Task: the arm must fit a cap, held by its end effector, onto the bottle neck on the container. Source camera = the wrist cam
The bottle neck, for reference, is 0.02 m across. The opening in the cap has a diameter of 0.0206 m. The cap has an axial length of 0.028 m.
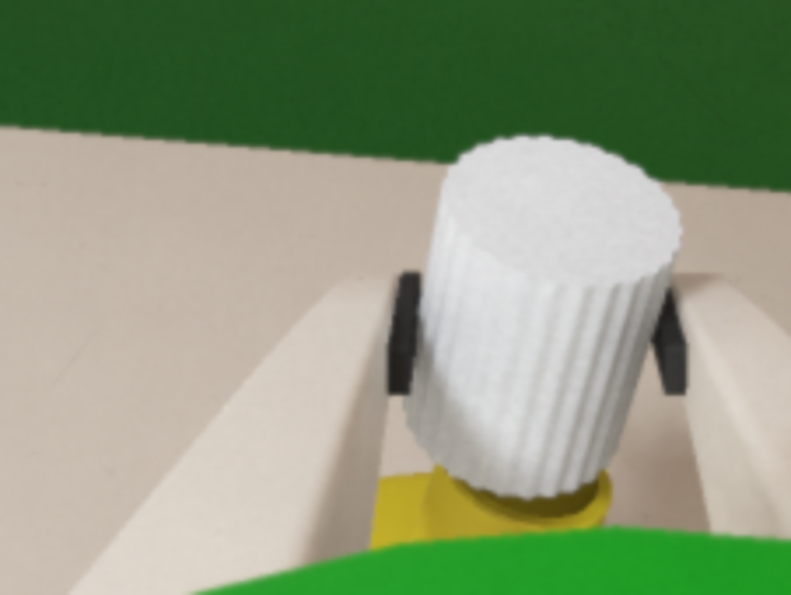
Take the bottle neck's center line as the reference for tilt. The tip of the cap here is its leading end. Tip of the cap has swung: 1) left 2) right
2
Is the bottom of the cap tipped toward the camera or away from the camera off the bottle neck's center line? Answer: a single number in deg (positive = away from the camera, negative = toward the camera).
9.7
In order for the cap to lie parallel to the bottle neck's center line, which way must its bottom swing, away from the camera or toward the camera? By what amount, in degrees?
toward, 9.7°
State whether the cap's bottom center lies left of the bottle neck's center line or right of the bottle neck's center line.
left
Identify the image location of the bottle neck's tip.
(528, 465)
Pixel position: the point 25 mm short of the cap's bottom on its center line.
(556, 232)
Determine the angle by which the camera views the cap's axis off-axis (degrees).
46.2°
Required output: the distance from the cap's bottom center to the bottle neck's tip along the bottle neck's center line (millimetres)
6.2 mm
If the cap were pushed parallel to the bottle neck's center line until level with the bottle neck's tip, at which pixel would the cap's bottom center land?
(496, 455)
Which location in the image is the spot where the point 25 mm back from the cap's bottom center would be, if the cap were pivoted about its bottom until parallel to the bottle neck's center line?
(578, 216)
